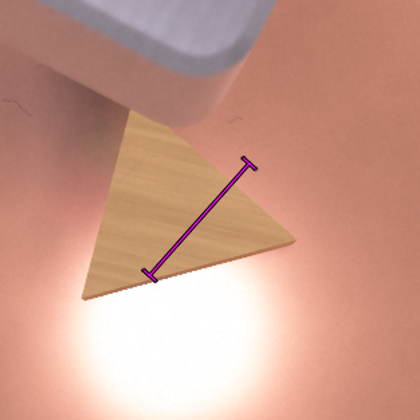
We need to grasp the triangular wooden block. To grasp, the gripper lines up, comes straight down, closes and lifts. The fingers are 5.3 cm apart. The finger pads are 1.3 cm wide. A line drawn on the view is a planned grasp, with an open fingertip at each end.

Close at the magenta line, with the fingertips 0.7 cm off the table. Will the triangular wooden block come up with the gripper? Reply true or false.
false
